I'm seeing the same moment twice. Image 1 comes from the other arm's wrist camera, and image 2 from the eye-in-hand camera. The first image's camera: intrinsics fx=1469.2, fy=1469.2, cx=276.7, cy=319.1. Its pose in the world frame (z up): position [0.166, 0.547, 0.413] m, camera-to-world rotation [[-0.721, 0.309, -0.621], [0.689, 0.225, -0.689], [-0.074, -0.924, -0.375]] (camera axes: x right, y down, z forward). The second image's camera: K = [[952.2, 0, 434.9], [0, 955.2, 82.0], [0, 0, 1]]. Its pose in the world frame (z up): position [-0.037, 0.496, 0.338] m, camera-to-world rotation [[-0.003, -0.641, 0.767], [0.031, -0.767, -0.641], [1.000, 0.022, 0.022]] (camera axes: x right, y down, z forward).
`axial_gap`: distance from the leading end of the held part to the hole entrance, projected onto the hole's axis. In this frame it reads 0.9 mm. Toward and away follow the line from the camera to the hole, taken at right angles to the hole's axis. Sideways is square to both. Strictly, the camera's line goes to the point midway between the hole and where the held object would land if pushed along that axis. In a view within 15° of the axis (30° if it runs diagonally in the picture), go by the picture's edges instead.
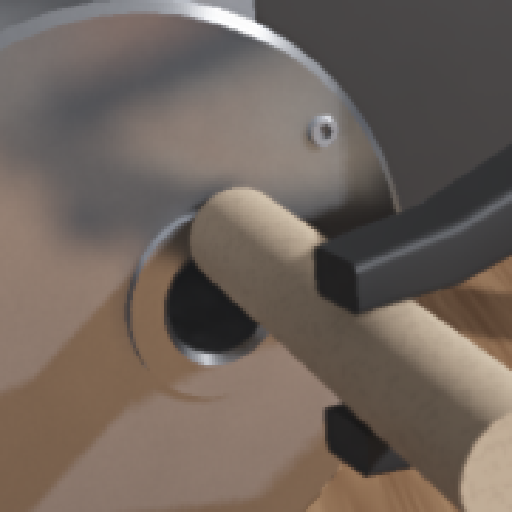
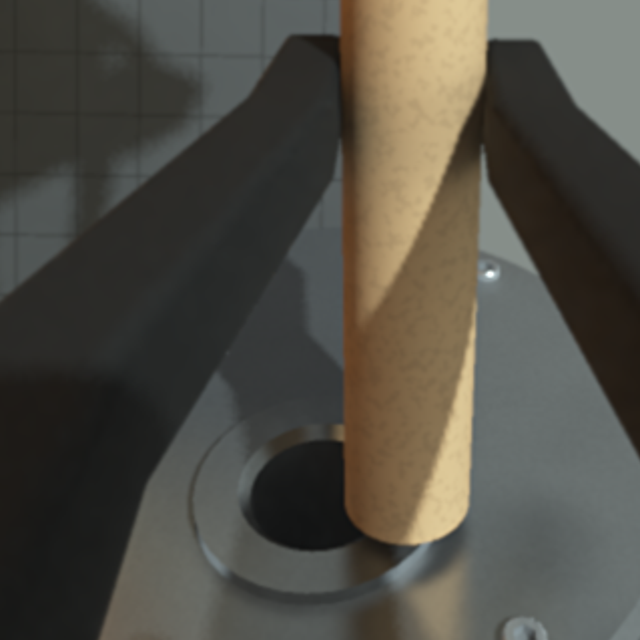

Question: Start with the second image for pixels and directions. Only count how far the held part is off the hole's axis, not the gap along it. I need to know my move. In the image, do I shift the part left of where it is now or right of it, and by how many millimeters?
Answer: Left of it, 11.0 mm

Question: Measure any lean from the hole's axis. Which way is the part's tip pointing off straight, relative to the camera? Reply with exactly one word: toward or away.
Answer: toward

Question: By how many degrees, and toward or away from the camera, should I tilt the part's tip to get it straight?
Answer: 6 degrees, away from the camera.

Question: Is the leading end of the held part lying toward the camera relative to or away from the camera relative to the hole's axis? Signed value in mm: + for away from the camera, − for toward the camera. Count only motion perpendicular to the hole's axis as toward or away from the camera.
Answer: -3.6

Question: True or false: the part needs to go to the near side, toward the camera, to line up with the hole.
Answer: False
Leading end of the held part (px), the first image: [236, 235]
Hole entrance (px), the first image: [223, 303]
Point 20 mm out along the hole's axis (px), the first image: [280, 343]
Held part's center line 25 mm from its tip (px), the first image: [296, 284]
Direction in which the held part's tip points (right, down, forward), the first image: [-0.37, -0.33, 0.87]
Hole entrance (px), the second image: [320, 482]
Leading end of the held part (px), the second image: [406, 496]
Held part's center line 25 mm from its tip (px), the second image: [409, 322]
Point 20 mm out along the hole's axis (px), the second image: [317, 358]
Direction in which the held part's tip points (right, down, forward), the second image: [-0.02, 0.95, 0.30]
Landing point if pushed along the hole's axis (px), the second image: [406, 502]
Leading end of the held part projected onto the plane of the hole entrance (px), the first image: [234, 234]
